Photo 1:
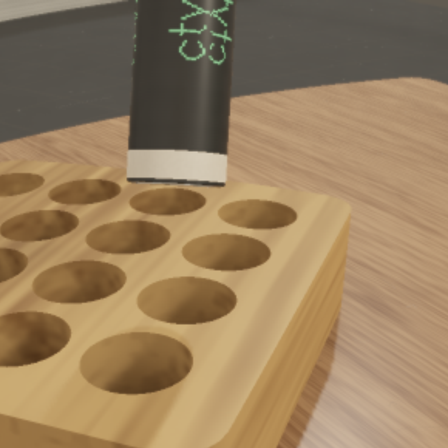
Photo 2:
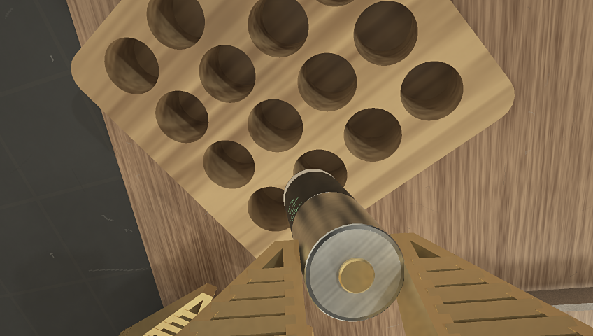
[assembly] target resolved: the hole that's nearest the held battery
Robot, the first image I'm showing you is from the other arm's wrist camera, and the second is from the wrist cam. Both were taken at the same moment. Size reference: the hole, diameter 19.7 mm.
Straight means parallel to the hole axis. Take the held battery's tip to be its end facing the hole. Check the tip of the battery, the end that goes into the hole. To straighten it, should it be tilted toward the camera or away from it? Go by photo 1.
Away from it
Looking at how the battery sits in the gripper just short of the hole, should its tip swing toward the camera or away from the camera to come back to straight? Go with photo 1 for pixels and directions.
Its tip should swing 21° away from the camera.
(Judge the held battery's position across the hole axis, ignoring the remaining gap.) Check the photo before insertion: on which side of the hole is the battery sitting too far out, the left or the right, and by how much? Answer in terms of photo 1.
The left, 1.8 mm
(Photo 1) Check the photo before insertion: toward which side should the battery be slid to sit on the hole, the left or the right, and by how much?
The right, 1.8 mm
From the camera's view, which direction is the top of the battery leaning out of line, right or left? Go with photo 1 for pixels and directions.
Right
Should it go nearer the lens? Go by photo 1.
Yes
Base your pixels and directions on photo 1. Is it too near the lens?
No
